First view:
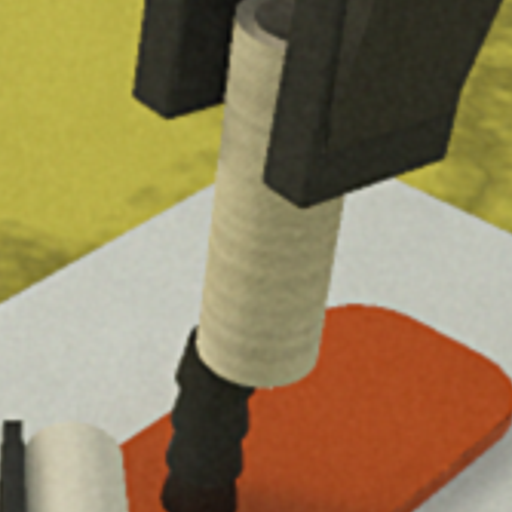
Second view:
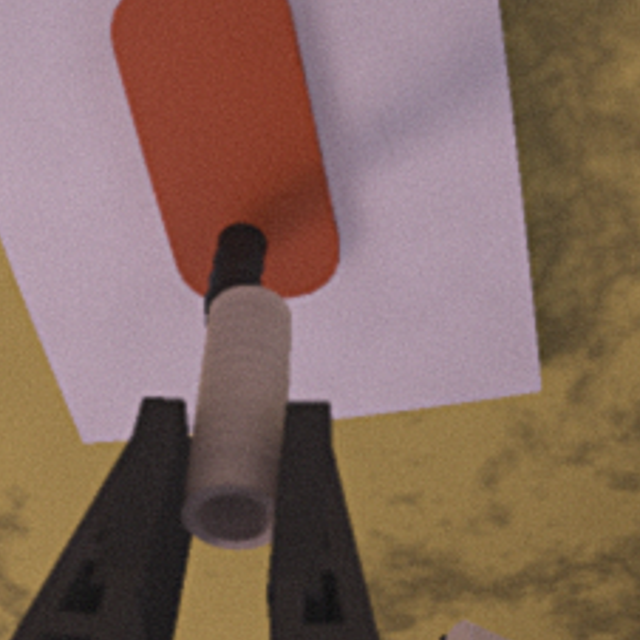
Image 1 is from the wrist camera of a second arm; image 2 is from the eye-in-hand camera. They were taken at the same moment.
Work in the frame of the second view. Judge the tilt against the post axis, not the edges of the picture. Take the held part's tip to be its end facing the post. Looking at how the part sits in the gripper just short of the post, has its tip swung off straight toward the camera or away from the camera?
Its tip has swung 2.1° toward the camera.
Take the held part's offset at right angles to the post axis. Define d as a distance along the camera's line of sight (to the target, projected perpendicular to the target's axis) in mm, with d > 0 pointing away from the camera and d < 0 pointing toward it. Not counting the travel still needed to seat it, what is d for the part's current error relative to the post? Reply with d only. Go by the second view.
-2.4
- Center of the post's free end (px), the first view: x=221, y=339
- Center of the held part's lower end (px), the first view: x=256, y=349
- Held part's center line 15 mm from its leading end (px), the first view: x=272, y=237
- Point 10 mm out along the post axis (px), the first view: x=231, y=264
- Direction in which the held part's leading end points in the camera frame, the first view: [-0.02, 0.81, 0.59]
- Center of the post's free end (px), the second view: x=227, y=323
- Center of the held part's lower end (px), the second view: x=250, y=317
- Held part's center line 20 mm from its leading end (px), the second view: x=242, y=406
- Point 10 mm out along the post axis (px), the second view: x=220, y=363
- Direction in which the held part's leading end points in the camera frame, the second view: [-0.03, -0.48, 0.88]
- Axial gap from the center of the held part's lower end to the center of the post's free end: 0.5 mm
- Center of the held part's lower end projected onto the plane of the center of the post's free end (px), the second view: x=250, y=315
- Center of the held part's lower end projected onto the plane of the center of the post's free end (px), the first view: x=256, y=352
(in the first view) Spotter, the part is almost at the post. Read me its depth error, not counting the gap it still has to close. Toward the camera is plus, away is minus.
+1.3 mm
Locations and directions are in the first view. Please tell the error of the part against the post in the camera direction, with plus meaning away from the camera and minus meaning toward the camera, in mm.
-1.3 mm
